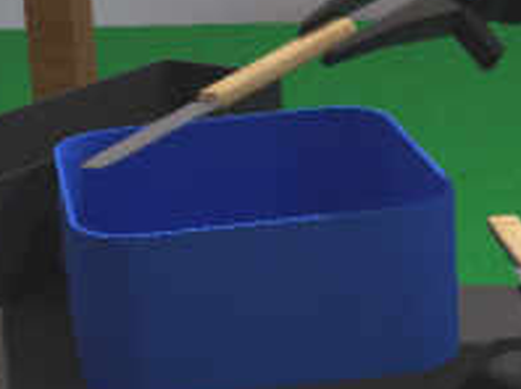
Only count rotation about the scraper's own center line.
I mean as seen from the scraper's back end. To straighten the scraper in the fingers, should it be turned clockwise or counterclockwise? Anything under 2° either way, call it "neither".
clockwise

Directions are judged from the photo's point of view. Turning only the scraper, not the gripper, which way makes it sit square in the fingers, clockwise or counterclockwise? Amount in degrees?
counterclockwise, 31°
